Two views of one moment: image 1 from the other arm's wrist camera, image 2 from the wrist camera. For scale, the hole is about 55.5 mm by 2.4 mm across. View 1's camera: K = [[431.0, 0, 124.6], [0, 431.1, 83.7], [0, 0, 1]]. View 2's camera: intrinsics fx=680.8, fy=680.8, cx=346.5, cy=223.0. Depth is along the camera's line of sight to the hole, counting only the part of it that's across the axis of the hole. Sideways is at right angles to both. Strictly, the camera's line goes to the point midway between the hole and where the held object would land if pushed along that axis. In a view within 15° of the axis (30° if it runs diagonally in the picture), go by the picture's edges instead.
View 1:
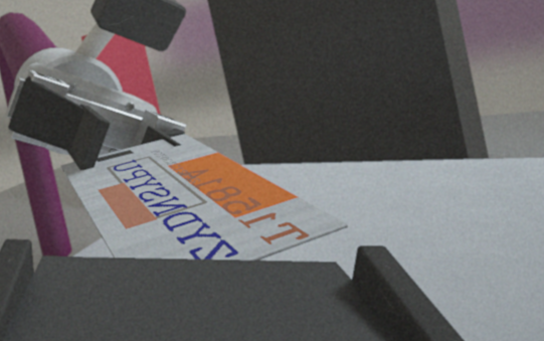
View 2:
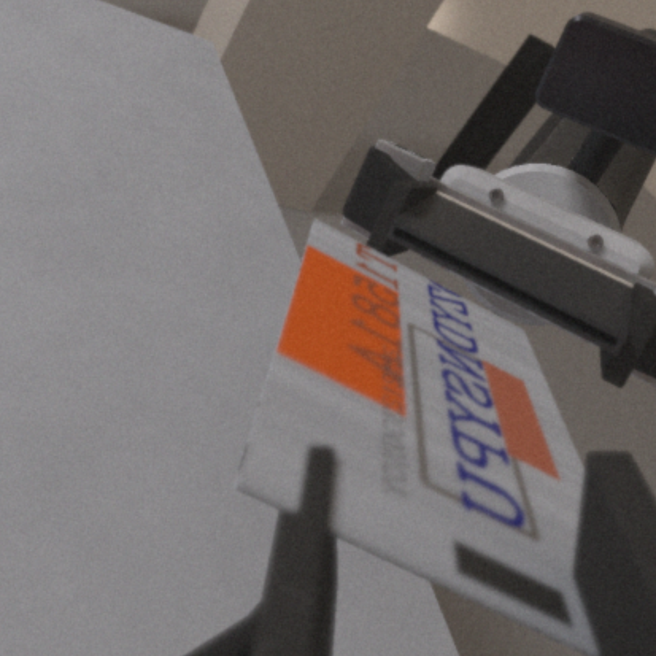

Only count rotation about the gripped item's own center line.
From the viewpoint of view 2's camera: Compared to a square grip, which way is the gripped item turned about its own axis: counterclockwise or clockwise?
Clockwise

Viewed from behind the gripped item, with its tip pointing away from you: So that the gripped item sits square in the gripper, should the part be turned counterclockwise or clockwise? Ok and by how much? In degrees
29 degrees counterclockwise

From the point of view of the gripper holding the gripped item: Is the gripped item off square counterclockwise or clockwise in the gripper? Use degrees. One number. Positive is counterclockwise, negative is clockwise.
-29

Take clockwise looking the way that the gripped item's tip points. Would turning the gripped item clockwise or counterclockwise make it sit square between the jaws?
Counterclockwise

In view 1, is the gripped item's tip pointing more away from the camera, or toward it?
Toward
